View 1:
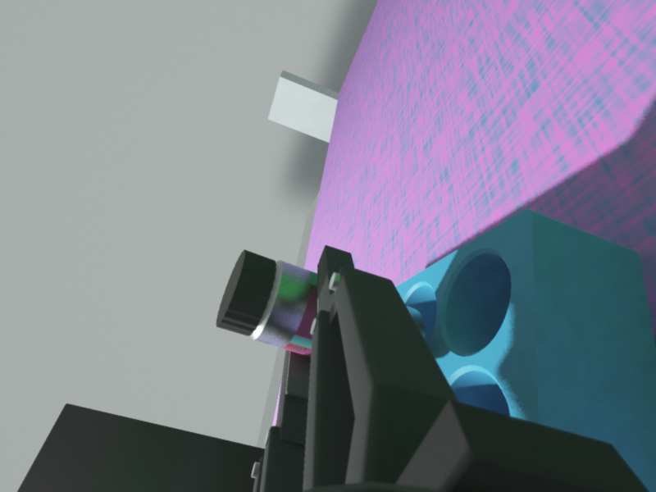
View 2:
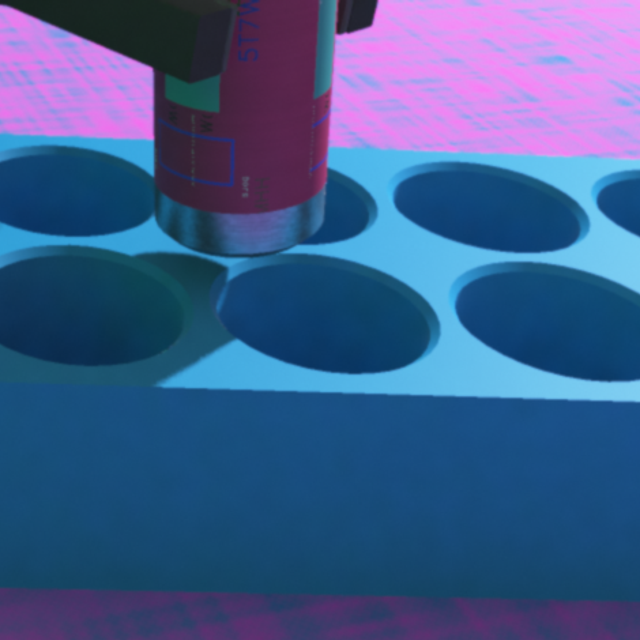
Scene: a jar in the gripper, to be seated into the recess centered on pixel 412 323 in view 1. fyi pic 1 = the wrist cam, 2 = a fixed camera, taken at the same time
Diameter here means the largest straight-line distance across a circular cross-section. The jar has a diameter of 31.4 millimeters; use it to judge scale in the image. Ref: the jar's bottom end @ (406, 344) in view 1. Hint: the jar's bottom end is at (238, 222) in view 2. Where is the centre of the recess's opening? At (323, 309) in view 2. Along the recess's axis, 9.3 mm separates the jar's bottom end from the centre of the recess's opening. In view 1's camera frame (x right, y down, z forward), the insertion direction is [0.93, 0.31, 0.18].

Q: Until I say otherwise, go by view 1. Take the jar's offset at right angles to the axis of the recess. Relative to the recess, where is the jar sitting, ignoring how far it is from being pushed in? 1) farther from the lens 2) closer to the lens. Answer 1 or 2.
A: 2
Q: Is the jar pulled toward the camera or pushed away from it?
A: pulled
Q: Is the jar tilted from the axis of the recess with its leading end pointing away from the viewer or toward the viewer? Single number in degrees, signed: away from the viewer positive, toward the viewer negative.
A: 7
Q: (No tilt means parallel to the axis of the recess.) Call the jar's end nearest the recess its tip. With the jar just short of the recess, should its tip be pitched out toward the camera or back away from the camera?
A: Out toward the camera
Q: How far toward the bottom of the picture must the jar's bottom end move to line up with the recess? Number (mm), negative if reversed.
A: -9.9
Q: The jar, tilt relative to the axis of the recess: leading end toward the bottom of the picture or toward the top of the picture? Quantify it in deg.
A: 1° down
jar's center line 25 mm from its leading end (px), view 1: (355, 328)
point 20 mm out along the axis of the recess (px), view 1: (374, 311)
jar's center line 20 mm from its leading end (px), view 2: (240, 124)
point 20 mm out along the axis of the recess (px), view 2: (344, 212)
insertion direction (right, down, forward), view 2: [-0.06, 0.83, 0.56]
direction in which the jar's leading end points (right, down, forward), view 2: [0.07, 0.83, 0.55]
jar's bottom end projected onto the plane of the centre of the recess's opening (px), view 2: (230, 265)
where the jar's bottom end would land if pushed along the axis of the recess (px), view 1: (425, 350)
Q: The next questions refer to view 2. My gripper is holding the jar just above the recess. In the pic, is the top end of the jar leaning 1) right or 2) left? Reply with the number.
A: 2
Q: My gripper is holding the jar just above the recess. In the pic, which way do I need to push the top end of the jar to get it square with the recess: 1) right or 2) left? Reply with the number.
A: 1
